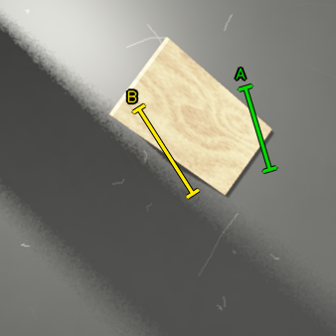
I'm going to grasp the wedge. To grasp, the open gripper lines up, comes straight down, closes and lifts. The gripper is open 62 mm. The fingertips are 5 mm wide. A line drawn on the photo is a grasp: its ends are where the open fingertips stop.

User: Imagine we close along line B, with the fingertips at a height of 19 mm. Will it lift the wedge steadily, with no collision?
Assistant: No
